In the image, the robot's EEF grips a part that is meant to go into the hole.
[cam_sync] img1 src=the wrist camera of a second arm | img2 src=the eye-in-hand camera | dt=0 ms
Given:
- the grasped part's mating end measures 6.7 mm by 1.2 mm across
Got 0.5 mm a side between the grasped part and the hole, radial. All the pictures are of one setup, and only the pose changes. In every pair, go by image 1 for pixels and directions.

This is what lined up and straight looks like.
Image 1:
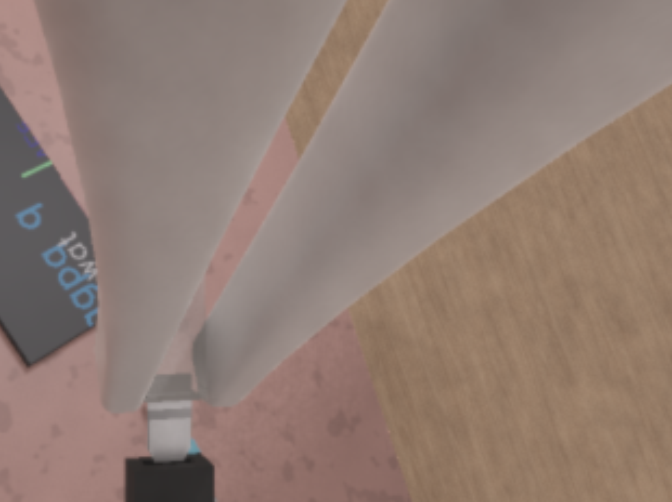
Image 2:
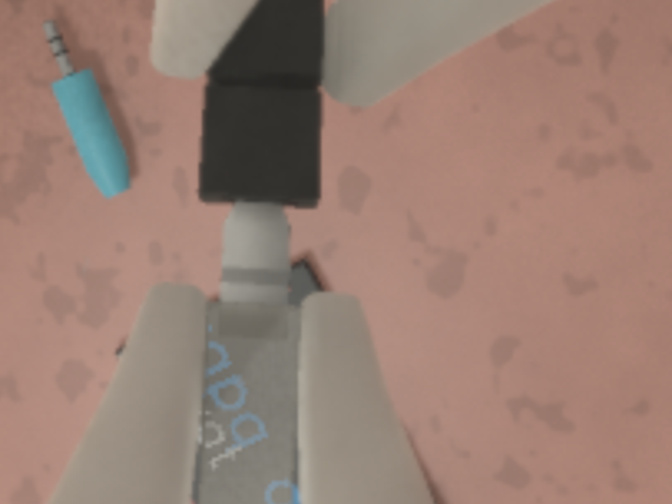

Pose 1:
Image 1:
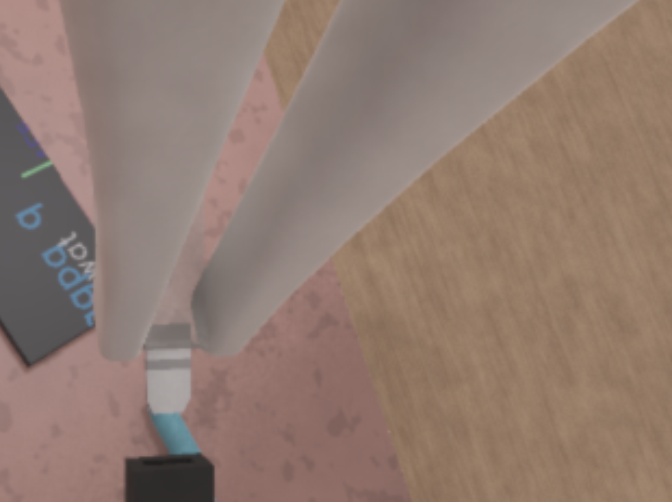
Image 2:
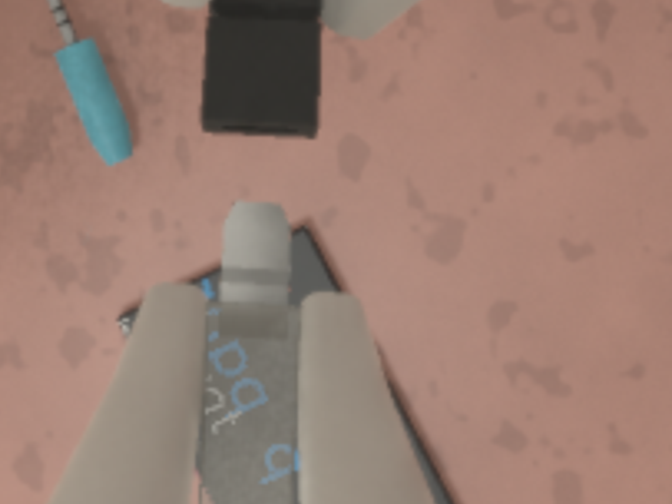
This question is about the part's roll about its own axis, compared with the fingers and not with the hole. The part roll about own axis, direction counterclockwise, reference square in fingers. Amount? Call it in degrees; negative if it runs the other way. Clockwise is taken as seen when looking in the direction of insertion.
0.0

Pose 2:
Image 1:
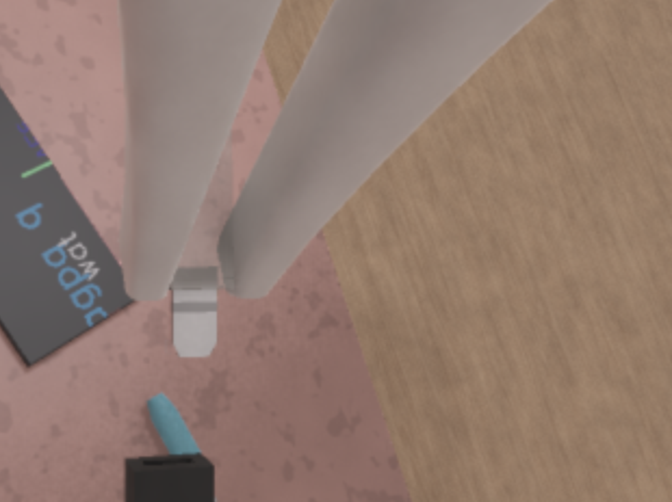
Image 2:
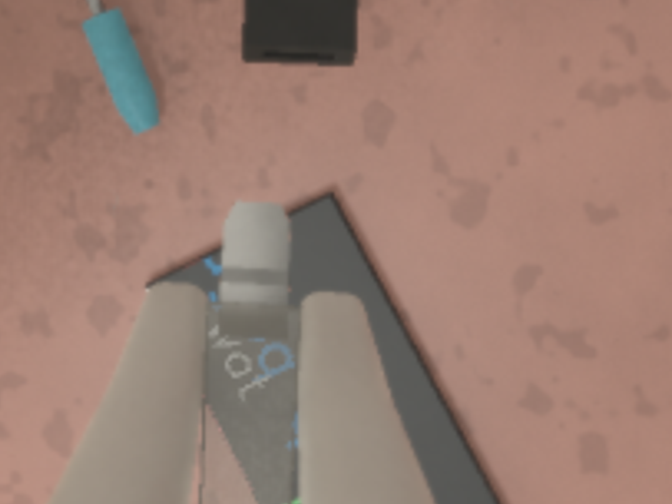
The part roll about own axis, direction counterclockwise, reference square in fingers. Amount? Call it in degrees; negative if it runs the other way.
0.0

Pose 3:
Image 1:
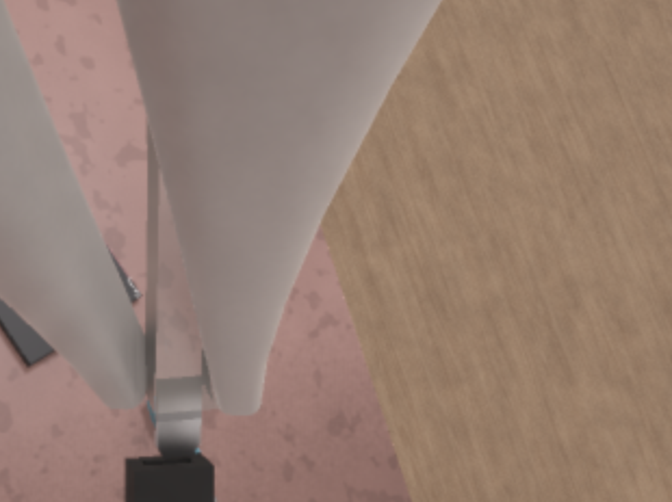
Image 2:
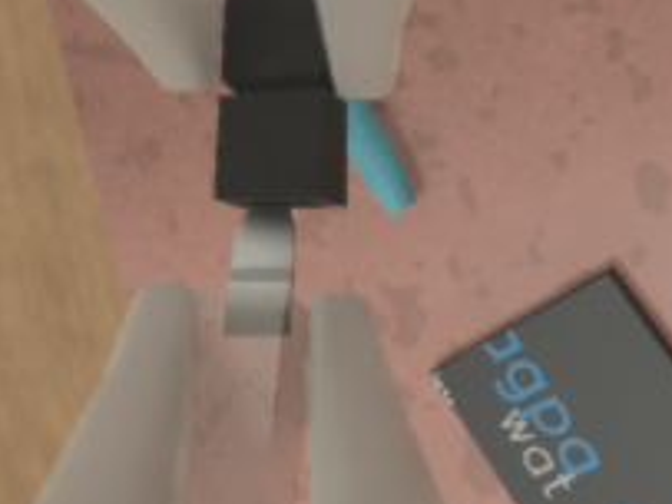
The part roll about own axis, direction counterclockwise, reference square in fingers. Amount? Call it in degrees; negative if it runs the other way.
23.2
